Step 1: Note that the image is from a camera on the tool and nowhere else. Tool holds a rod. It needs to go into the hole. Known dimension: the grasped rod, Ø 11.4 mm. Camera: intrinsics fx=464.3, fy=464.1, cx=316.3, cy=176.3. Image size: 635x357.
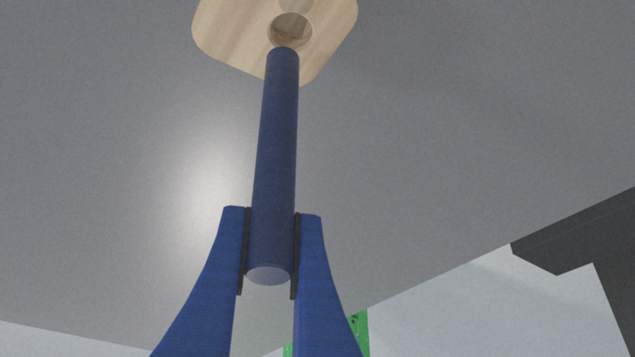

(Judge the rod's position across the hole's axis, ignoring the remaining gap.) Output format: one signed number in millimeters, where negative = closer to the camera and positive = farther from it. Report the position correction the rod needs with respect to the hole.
-4
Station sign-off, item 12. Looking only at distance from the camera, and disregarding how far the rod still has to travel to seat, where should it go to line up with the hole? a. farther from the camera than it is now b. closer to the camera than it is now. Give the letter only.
b
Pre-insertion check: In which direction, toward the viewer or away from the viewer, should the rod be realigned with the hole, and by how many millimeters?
Toward the viewer, 4 mm
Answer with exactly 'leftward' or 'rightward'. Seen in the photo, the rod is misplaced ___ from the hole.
leftward
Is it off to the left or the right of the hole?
left
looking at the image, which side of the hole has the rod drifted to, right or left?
left
